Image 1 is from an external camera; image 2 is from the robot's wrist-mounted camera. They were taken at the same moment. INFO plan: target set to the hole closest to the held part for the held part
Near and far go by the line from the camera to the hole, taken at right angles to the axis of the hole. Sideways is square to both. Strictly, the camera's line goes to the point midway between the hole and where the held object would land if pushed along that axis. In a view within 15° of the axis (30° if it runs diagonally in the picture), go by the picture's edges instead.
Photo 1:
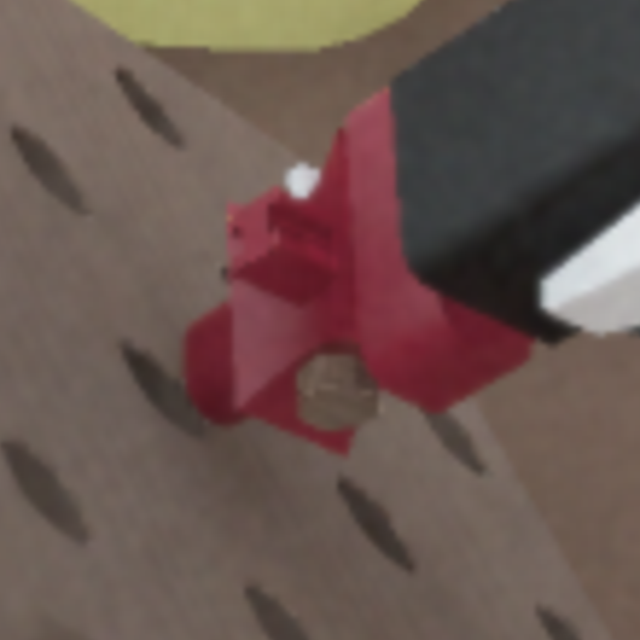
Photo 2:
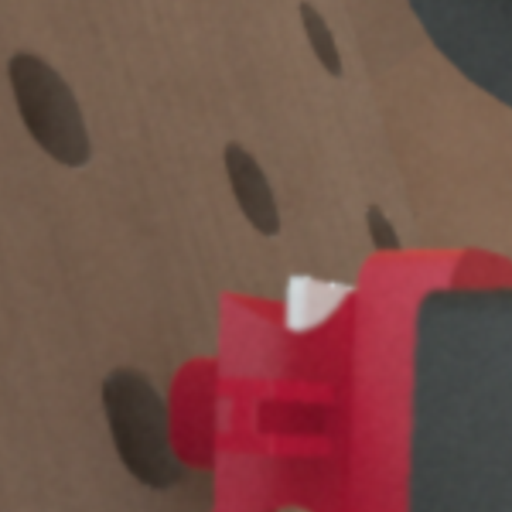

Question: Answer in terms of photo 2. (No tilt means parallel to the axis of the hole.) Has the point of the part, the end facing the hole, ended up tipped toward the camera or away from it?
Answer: Away from it

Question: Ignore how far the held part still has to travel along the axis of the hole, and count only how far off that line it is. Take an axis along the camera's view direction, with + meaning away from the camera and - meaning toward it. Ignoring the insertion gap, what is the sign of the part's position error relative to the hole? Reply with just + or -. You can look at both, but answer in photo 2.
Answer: +

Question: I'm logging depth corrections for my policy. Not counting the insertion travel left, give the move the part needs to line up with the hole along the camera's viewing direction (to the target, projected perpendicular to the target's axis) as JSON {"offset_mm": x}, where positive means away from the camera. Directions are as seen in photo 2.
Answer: {"offset_mm": -3.3}

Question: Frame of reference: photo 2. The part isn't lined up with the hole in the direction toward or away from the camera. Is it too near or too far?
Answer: Too far

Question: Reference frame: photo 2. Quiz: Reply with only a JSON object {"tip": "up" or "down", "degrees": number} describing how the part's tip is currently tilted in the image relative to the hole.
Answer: {"tip": "up", "degrees": 20}
